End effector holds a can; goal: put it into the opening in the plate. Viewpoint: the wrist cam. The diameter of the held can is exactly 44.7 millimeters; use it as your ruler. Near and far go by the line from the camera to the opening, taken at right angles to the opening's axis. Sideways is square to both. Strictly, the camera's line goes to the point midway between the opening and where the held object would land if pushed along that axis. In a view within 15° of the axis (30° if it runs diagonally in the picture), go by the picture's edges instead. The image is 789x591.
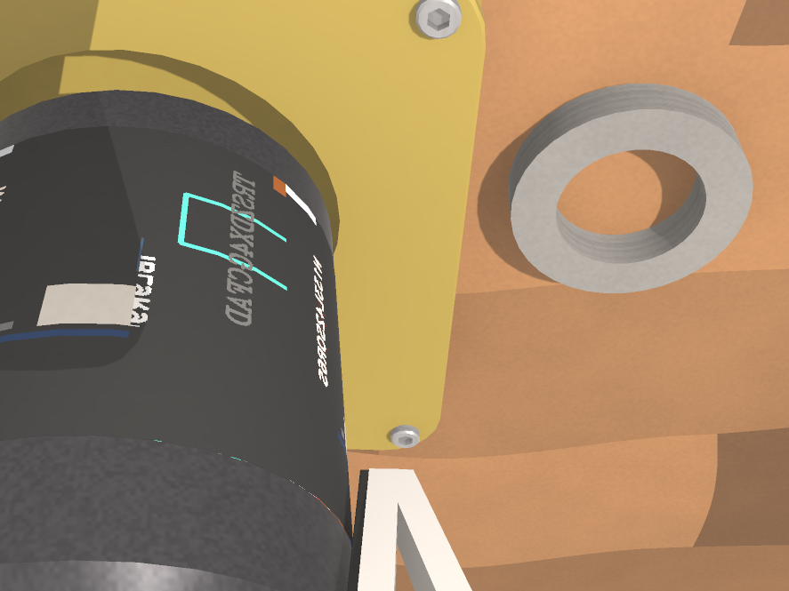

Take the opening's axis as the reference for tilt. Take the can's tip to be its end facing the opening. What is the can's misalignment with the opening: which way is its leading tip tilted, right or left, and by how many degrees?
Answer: Left, 7 degrees
